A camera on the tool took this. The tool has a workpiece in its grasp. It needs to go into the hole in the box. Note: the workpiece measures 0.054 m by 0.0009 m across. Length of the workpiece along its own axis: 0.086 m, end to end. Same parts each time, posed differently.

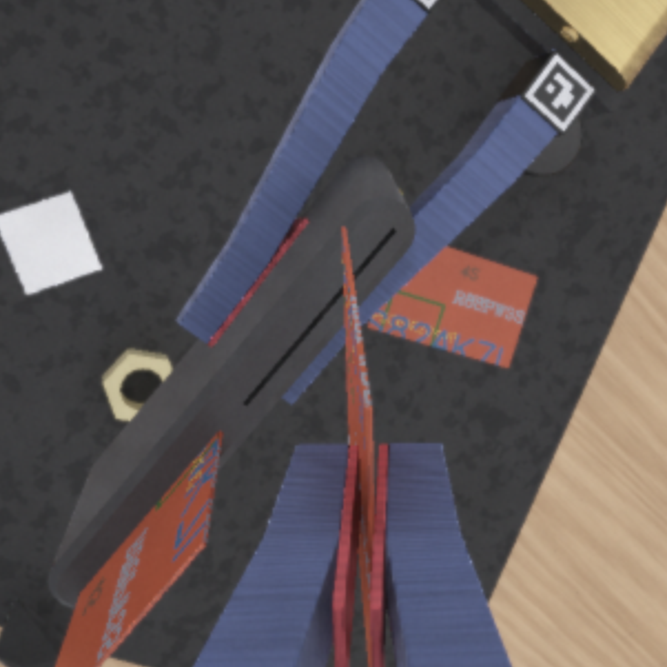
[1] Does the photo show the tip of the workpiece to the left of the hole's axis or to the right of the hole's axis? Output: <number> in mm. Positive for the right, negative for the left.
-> 5.7
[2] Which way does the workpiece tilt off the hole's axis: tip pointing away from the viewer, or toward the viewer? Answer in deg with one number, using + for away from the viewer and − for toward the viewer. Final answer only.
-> -3
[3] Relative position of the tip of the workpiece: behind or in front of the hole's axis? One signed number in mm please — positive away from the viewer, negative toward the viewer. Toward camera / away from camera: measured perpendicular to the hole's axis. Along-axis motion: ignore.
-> 2.2
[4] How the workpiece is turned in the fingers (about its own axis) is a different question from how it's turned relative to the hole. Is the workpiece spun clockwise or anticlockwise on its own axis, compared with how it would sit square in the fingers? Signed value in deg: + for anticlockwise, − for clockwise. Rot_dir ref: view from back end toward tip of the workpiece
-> 0
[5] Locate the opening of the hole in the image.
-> (318,318)
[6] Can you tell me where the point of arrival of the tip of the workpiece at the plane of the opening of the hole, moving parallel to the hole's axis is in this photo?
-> (344,324)

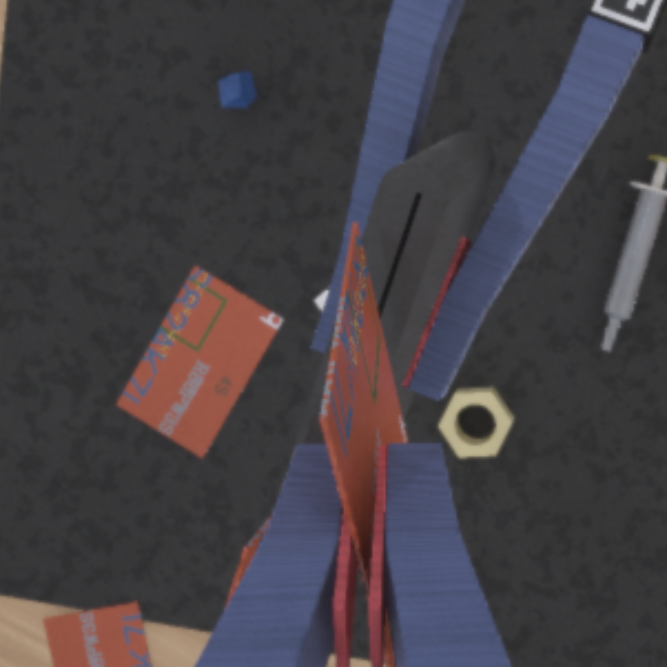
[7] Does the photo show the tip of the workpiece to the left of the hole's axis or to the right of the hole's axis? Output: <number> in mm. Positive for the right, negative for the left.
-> 1.9
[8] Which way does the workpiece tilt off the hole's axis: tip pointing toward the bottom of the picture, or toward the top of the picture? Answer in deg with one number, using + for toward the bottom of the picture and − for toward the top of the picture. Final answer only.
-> -6
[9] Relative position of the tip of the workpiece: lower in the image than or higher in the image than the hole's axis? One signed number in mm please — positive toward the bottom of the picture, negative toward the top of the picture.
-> 5.5
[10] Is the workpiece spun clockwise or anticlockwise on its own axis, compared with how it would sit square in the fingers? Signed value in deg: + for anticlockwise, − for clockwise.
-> 11
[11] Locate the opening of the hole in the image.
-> (381,305)
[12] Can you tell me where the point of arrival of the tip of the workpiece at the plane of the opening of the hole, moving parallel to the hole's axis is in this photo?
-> (390,329)
